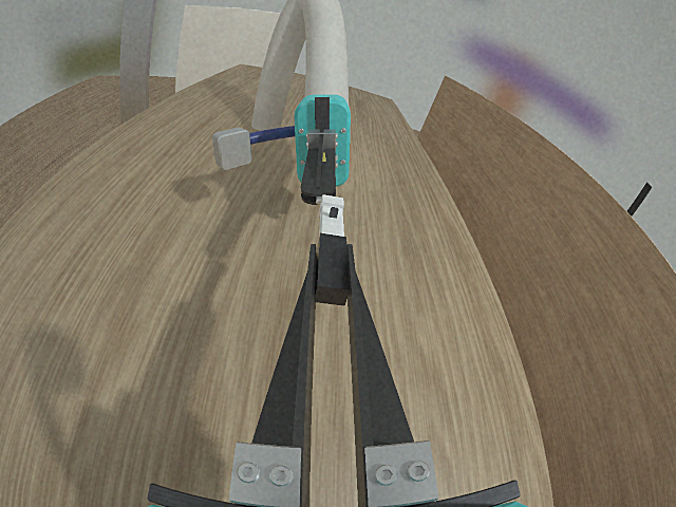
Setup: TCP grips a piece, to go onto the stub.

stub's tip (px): [320, 202]
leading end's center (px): [331, 204]
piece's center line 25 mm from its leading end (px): [331, 225]
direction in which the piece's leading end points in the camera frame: [-0.02, -0.63, 0.78]
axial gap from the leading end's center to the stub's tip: 2 mm
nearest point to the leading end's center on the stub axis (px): [320, 204]
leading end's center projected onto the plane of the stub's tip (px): [331, 202]
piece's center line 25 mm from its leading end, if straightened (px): [331, 225]
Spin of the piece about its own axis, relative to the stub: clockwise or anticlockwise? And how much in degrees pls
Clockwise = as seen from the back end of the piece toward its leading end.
11 degrees clockwise
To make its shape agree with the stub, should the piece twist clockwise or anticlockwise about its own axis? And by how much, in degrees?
11 degrees anticlockwise
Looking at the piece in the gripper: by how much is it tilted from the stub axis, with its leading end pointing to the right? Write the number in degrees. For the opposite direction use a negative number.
0
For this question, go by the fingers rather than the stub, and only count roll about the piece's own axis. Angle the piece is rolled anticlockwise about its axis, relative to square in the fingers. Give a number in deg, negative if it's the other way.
-11
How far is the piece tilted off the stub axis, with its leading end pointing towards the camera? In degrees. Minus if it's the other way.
1
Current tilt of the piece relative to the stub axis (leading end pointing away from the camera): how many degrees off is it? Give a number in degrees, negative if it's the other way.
-1
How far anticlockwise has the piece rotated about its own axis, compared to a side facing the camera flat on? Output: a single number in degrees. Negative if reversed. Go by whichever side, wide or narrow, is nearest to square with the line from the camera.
-11
